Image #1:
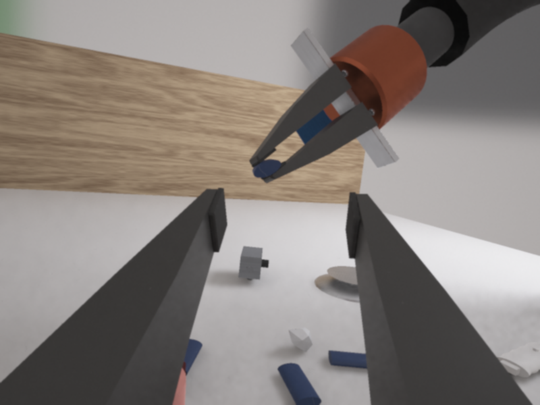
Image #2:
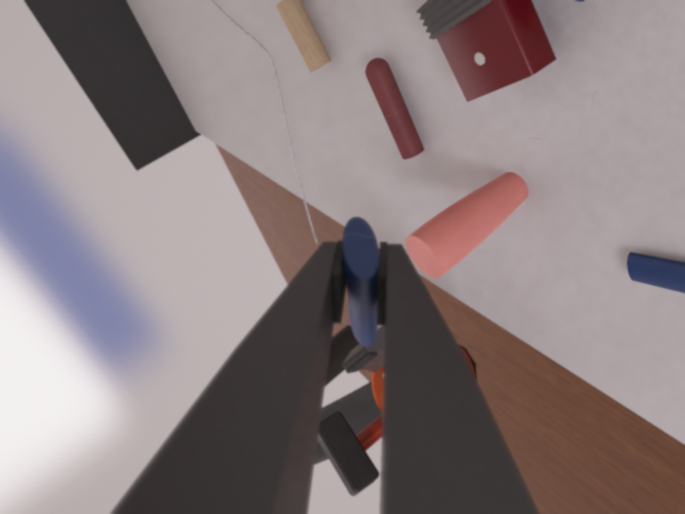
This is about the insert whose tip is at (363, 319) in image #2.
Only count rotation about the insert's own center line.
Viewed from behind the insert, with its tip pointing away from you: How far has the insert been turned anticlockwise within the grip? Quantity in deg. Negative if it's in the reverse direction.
12
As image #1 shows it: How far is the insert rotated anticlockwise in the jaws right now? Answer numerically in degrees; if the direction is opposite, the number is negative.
-12
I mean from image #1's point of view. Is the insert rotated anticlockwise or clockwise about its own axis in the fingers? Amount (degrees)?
12 degrees clockwise
